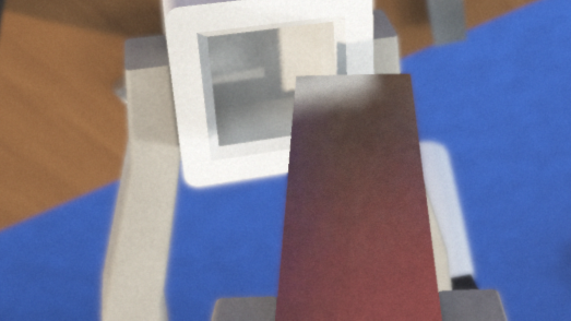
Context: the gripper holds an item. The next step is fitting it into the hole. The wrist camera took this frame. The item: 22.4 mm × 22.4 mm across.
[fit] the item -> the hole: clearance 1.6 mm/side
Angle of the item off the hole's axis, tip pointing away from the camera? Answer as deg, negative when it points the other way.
-1
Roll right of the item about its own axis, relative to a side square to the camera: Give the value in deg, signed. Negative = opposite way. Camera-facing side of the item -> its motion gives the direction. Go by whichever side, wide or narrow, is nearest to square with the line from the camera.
0
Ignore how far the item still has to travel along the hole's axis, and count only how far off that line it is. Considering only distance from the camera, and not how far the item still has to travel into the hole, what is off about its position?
It is too far from the camera
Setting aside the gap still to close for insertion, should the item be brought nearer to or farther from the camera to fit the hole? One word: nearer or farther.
nearer
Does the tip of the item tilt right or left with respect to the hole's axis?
Right
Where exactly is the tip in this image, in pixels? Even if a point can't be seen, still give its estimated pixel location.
(354, 119)
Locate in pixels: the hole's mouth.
(276, 89)
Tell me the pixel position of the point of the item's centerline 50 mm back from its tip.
(358, 311)
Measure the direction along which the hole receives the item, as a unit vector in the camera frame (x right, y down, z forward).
[-0.26, -0.39, 0.88]
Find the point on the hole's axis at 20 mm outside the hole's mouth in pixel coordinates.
(293, 138)
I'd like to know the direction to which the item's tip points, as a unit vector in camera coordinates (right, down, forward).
[-0.04, -0.49, 0.87]
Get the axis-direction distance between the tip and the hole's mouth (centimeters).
0.97 cm
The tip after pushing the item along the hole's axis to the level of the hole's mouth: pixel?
(344, 97)
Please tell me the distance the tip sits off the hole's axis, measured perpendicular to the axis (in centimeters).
1.46 cm
